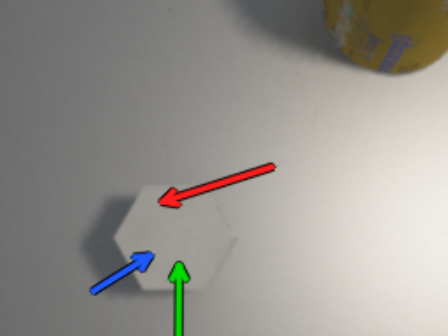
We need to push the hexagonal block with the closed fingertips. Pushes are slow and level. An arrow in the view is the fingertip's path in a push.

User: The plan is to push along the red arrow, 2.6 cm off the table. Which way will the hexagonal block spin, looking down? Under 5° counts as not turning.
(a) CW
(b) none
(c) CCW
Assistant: c
